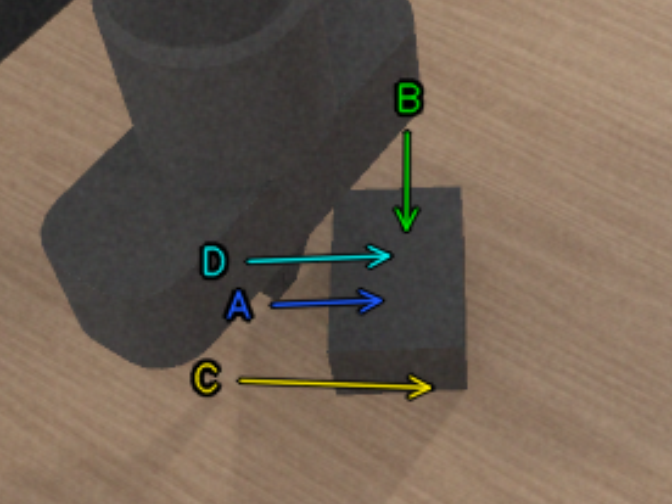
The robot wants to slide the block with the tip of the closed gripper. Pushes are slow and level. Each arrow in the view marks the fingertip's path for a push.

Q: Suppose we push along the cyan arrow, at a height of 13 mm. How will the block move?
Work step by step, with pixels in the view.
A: The push goes from (248, 261) to (388, 255).
In the view, it goes mostly right.
The center of mass is at (399, 288).
The push's line passes above the center of mass.
Pushing right, above the center of mass, turns it clockwise.
Answer: It slides, and turns clockwise by about 30° (seen from above).
